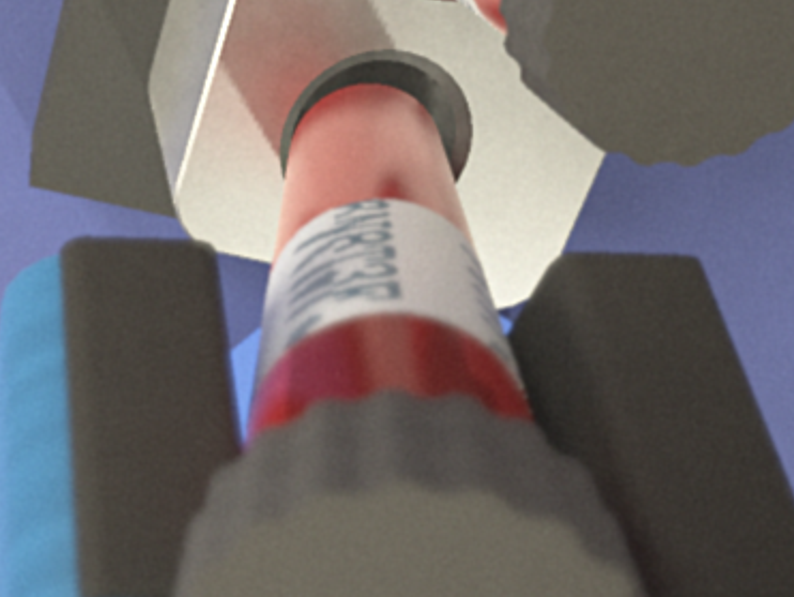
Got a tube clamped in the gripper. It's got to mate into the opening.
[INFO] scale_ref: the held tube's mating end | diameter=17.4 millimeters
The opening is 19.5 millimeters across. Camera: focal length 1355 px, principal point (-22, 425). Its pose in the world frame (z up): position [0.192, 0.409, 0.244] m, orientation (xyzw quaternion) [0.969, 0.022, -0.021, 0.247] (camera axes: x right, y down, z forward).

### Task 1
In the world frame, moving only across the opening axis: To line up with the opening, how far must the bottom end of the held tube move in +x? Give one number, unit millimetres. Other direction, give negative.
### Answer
+1.5

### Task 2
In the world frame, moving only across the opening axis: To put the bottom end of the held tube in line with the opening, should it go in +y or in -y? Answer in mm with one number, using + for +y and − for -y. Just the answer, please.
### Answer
+1.0

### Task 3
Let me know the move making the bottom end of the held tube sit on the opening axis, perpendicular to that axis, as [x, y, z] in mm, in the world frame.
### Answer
[1.5, 1.0, 0.0]

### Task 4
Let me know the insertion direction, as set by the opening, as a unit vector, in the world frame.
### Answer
[0.00, 0.00, -1.00]

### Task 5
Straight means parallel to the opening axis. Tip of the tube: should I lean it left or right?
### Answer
Left.

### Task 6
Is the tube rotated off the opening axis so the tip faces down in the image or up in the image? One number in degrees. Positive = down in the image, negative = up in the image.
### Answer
+5

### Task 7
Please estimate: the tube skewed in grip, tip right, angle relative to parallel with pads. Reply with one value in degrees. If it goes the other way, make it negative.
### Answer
+16

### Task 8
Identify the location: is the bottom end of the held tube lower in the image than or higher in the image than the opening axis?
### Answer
lower

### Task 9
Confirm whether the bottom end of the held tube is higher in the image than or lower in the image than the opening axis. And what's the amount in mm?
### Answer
0.9 mm lower
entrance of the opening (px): (375, 145)
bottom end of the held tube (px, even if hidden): (363, 156)
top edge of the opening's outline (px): (387, 63)
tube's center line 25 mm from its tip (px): (367, 209)
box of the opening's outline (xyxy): [293, 63, 459, 222]
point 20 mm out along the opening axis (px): (414, 200)
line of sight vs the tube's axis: 12°
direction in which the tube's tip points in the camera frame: [0.24, -0.39, 0.89]
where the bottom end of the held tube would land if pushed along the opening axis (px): (361, 152)
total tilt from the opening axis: 12°
